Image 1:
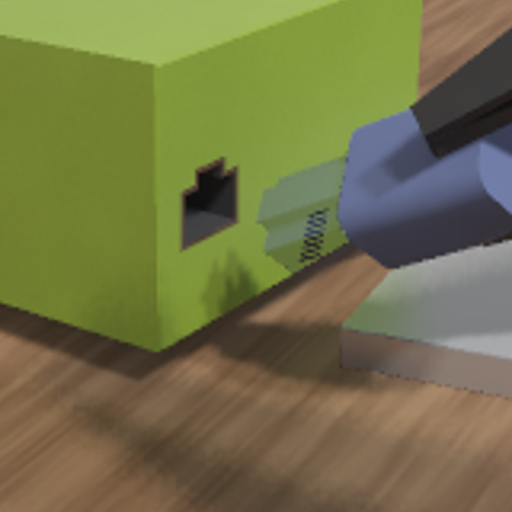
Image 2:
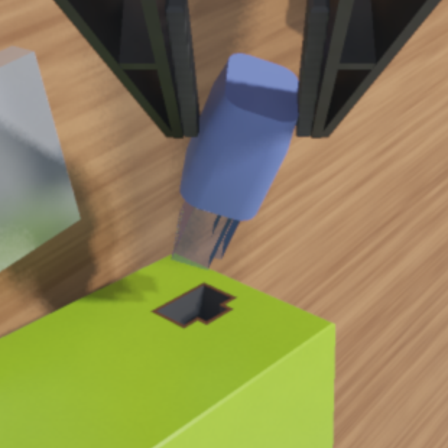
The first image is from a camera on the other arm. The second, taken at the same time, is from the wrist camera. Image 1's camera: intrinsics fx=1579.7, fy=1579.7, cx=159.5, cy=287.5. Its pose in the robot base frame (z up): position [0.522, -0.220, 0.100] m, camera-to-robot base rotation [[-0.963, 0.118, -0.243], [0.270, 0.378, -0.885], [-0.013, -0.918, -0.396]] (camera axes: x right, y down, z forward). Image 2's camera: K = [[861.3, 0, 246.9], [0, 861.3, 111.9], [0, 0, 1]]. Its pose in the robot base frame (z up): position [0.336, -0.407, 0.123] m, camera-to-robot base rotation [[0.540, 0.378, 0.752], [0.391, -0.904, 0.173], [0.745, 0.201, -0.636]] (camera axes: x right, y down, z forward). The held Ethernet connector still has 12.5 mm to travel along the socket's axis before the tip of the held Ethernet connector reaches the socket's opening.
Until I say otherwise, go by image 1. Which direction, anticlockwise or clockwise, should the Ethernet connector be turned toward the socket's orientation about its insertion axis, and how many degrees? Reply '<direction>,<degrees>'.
clockwise,42
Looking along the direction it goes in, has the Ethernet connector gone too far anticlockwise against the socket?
Yes
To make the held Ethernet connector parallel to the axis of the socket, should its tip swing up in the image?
Yes
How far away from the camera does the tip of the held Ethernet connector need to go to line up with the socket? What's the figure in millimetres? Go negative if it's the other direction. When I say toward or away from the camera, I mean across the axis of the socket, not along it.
0.1
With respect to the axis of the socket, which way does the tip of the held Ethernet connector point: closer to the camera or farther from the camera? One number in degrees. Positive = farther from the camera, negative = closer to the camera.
13
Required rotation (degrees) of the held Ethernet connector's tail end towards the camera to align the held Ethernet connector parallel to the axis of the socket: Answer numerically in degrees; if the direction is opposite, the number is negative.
-13
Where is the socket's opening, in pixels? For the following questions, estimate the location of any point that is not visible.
(209, 207)
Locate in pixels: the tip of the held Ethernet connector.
(285, 227)
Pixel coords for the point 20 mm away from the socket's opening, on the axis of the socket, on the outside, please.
(334, 238)
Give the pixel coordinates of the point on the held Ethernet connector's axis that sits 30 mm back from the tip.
(471, 167)
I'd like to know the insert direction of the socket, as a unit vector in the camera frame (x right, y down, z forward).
[-0.80, -0.23, 0.56]
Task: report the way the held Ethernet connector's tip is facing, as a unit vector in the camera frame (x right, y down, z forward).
[-0.69, 0.21, 0.69]
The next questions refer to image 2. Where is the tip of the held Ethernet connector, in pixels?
(192, 242)
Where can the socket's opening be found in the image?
(194, 304)
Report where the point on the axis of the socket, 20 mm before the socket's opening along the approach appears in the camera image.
(190, 203)
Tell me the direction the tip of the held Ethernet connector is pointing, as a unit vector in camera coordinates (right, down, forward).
[-0.34, 0.75, 0.56]
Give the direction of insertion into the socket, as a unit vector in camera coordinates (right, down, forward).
[0.01, 0.95, 0.31]
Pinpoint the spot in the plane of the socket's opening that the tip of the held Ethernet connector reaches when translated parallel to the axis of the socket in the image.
(194, 304)
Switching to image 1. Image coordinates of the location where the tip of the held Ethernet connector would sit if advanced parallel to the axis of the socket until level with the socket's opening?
(209, 208)
